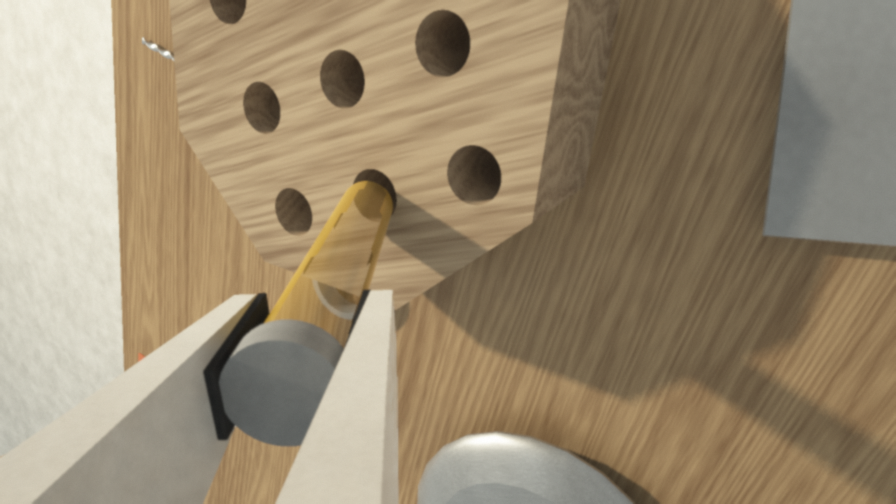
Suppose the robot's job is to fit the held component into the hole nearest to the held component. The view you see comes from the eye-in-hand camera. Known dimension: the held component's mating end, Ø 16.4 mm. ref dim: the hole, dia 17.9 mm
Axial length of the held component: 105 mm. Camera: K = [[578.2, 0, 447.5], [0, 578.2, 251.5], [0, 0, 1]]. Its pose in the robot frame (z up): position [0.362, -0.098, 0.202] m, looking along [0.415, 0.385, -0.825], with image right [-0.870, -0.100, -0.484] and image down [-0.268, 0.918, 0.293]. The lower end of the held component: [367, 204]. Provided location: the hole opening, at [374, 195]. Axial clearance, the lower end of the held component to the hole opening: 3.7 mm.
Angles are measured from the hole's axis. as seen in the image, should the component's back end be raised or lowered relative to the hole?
it should be raised.
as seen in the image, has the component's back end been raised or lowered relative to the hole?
it's been lowered.
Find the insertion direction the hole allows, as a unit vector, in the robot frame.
[0.00, 0.00, -1.00]
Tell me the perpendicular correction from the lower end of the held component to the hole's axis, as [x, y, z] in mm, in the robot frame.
[0.4, -2.2, 0.0]
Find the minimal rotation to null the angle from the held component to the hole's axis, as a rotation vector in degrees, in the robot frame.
[-2, 29, 0]
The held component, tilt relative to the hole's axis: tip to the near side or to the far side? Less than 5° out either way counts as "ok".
far side
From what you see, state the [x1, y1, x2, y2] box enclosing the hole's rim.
[352, 168, 396, 222]
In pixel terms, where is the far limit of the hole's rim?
[354, 203]
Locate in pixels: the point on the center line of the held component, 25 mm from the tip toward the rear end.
[356, 229]
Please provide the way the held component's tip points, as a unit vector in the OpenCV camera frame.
[0.00, -0.36, 0.93]
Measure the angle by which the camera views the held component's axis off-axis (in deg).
18
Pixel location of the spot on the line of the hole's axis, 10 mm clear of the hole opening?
[355, 202]
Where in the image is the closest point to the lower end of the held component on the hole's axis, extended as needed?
[367, 198]
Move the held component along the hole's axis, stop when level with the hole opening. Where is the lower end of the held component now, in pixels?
[374, 202]
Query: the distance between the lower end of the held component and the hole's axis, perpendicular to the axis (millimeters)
2.2
